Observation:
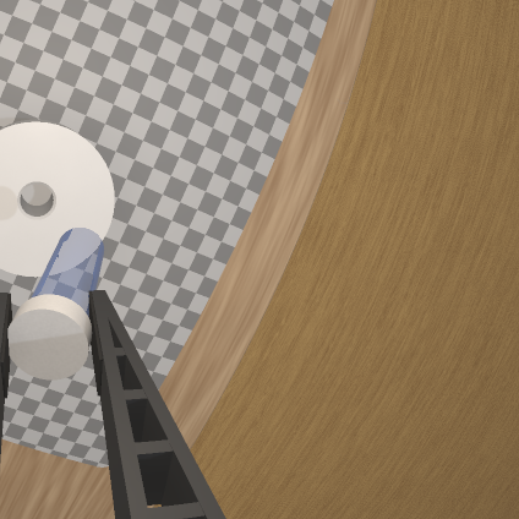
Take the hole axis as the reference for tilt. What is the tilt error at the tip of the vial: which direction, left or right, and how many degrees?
Right, 12°

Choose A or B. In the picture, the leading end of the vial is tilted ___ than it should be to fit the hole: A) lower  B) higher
B

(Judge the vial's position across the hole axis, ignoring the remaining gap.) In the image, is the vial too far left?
No

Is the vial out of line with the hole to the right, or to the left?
right
